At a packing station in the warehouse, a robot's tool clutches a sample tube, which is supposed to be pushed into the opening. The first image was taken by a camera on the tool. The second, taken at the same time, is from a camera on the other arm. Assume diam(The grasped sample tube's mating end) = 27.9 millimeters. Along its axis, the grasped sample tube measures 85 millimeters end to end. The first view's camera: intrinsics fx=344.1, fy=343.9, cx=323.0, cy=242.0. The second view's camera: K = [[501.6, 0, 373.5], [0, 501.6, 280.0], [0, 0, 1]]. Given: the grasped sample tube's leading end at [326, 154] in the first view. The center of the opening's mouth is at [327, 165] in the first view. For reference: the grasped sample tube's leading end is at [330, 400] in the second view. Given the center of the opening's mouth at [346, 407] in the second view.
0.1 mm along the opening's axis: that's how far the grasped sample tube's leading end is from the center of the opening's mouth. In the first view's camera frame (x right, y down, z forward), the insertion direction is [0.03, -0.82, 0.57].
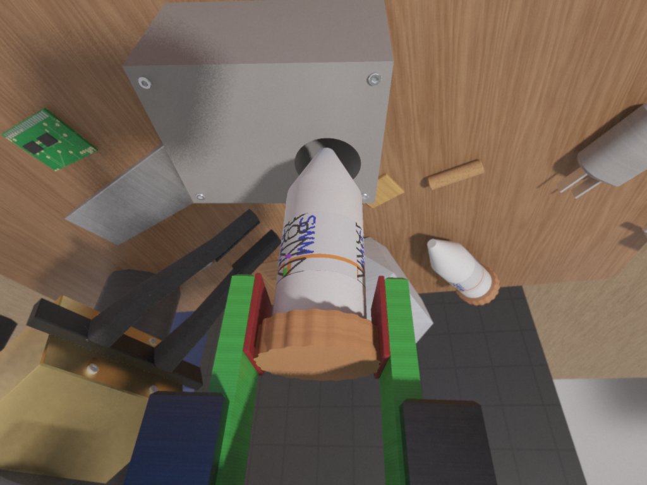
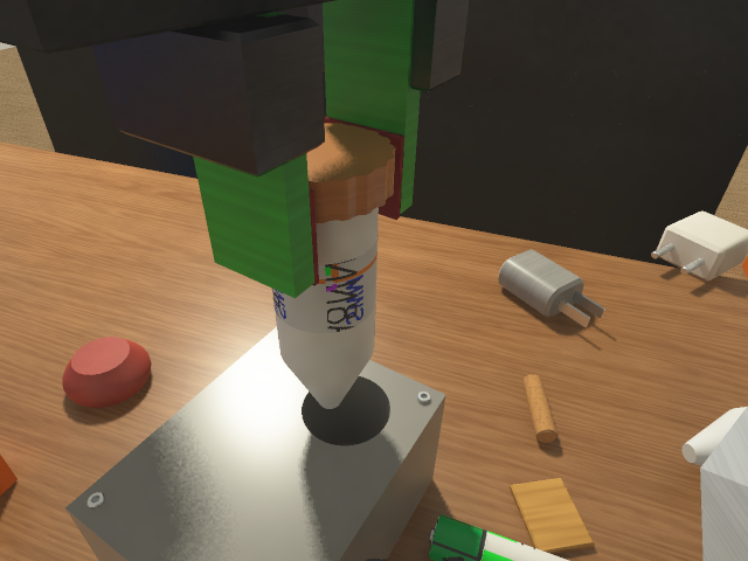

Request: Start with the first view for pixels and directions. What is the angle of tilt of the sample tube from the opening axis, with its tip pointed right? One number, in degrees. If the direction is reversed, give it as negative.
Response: 0.0
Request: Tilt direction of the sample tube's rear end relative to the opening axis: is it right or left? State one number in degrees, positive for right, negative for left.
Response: 0.0
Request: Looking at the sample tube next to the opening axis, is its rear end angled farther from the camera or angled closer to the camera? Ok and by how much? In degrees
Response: 0.0°
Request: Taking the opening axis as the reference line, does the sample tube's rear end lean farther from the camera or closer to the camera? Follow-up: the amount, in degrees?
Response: 0.0°
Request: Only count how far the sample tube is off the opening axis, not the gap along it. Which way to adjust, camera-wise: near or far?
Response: Far.
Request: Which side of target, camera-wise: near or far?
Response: Near.
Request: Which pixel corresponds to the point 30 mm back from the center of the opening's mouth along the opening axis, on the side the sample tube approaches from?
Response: [325, 220]
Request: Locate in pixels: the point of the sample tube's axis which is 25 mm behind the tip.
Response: [324, 199]
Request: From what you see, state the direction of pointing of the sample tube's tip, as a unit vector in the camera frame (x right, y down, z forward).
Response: [0.03, -0.82, 0.57]
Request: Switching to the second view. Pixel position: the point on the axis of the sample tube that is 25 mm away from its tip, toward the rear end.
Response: [327, 344]
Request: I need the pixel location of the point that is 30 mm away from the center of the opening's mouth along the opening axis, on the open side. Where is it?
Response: [344, 339]
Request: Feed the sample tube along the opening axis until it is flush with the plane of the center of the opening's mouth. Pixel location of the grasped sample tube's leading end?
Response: [330, 400]
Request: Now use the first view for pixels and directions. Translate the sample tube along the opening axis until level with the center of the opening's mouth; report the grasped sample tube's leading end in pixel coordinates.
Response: [326, 154]
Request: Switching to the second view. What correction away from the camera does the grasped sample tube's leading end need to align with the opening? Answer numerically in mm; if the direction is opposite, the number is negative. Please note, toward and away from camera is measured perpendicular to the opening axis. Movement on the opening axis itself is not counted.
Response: -3.2
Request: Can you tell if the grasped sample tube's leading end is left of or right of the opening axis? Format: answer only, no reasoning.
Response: left
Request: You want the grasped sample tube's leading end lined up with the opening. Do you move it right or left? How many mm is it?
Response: 5.1 mm right
